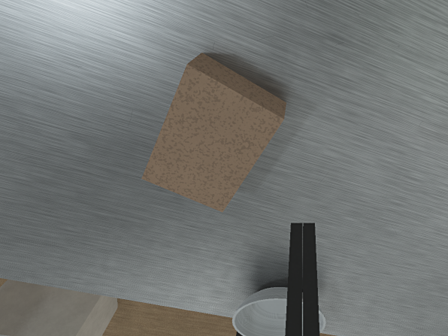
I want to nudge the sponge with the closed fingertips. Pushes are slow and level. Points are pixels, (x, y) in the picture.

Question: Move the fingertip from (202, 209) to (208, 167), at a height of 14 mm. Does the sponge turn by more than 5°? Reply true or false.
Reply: false
